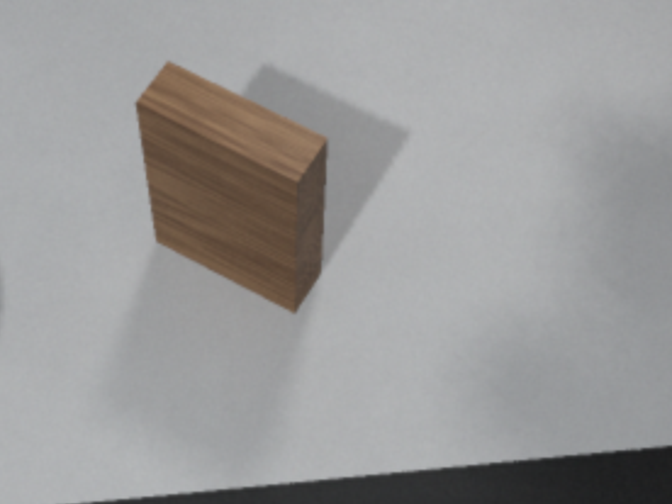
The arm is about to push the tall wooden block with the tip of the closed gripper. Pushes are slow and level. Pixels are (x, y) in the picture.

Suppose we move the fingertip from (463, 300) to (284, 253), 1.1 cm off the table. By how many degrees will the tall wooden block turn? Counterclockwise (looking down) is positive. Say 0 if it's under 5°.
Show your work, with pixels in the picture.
In the picture, it goes mostly left.
The center of mass is at (234, 194). Projected to the push's height, it's at (237, 241).
The push's line passes through the center of mass.
Pushing left, through the center of mass, slides it with almost no turn.
Answer: 0
